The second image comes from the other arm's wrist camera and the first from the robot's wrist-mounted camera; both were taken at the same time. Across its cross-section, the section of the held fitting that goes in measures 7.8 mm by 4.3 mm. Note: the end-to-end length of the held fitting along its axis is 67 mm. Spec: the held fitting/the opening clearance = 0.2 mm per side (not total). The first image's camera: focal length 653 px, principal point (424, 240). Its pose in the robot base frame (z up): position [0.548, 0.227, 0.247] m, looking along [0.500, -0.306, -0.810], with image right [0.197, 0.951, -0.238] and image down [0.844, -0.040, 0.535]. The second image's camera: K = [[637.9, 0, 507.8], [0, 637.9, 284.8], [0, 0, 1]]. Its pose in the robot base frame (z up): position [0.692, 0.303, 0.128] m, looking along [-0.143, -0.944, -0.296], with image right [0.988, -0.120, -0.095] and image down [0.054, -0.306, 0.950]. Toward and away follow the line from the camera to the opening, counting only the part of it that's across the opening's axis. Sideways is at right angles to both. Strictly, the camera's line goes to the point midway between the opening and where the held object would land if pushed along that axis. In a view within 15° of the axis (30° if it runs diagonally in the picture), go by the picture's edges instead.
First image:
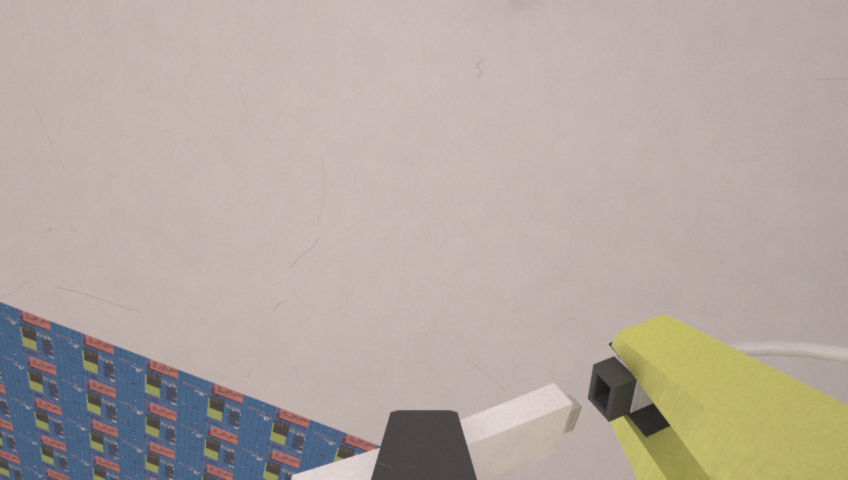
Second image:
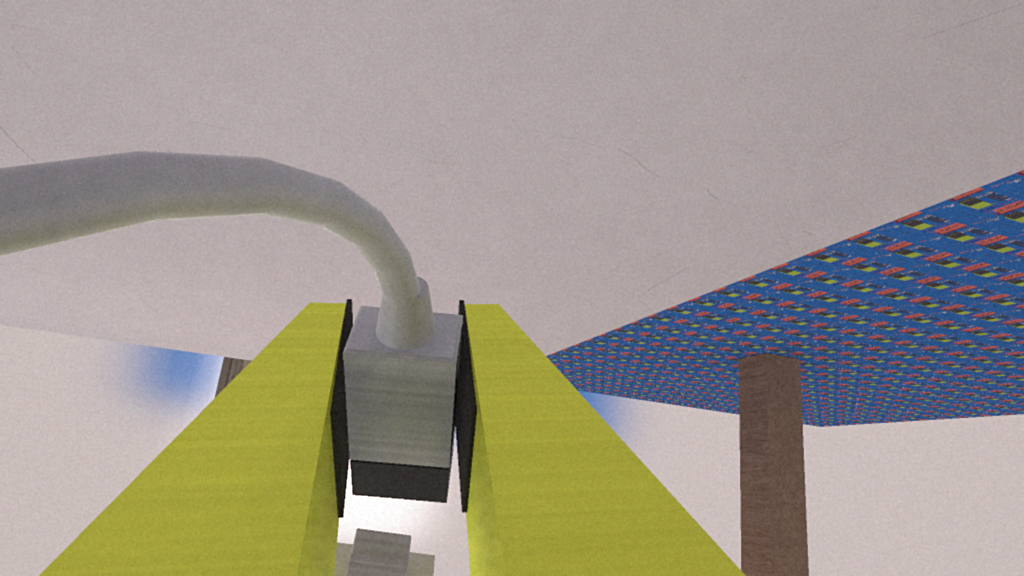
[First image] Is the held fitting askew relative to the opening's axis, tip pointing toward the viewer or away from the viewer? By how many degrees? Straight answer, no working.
Away, 10 degrees

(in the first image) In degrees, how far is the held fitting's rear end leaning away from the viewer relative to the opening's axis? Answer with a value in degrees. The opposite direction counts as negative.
-10

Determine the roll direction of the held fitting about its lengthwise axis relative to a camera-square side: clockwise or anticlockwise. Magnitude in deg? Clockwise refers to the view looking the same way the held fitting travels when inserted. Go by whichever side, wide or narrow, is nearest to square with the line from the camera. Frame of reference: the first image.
Anticlockwise, 32 degrees

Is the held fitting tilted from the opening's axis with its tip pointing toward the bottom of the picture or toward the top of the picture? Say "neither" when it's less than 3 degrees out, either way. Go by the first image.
neither

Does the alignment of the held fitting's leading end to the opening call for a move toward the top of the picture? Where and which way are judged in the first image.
Yes

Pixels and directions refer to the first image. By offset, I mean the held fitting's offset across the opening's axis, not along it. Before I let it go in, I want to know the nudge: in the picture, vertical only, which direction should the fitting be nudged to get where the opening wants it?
Up

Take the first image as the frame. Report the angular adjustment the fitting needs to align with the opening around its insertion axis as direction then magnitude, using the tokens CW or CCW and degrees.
CCW 3

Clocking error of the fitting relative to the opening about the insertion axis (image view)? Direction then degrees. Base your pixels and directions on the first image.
CW 3 deg

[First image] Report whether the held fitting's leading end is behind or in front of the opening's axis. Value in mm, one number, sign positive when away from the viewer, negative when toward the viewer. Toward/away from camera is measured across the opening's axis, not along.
-4.0

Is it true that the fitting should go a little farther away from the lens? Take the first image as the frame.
Yes

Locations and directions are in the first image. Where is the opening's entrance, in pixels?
(601, 393)

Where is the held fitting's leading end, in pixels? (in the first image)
(572, 411)

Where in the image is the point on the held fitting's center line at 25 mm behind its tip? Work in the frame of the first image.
(484, 445)

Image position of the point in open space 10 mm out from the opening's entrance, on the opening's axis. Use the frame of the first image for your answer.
(567, 407)

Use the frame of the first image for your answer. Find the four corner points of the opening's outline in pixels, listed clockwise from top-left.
(597, 374), (609, 387), (605, 411), (593, 398)

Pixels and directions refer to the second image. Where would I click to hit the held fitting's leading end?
(382, 543)

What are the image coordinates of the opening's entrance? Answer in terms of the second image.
(404, 472)

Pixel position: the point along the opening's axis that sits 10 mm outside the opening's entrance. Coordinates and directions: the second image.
(404, 519)

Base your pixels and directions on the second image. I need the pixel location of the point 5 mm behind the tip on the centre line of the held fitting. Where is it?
(377, 566)

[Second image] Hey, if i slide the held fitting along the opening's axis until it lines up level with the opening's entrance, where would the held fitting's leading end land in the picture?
(381, 491)

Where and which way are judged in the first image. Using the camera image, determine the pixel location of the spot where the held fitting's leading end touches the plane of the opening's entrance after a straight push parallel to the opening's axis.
(611, 395)

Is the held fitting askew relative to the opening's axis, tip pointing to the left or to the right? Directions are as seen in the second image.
Right

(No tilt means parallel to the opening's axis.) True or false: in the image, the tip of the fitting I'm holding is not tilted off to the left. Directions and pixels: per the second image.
True

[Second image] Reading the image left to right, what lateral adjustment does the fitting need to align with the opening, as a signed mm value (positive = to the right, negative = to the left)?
+3.1 mm

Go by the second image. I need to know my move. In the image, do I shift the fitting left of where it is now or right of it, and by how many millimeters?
Right of it, 3.1 mm
